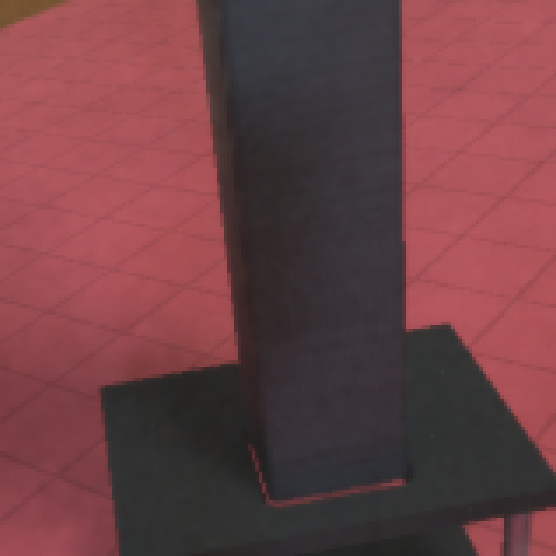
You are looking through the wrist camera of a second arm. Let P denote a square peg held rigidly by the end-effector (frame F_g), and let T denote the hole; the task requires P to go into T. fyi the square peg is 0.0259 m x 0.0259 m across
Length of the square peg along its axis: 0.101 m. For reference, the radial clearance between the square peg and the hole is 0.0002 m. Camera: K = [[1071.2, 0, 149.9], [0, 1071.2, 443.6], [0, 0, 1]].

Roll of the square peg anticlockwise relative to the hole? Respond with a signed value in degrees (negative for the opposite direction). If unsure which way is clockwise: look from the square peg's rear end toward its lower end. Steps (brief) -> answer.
Across its lower end, its midline runs from (256, 462) to (390, 438)
Matched to the hole, that would run from (256, 462) to (390, 438)
So it's rolled about 0°
=> 0
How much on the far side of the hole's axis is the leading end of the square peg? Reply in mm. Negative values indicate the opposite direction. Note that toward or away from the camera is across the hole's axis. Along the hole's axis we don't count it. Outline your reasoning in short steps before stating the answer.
Lower end at (323, 450), hole at (323, 451)
Gap along the axis ≈ 0.2 mm
Pushed straight in, it lands at (323, 451)
Its miss has a component of 0.0 px nearer to the camera
Scale that way ≈ 3.1 px/mm
Offset = 0.0 / 3.1 = 0.0 mm
=> 0.0
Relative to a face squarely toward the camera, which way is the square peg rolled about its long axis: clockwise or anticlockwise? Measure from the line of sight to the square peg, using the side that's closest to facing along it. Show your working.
Across its lower end, its midline runs from (256, 462) to (390, 438)
Square to the camera, that would run from (255, 454) to (393, 445)
So it's rolled about 11° anticlockwise
=> anticlockwise
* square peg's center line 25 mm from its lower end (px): (315, 336)
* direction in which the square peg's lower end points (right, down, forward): [0.15, 0.81, 0.57]
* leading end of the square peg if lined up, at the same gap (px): (323, 450)
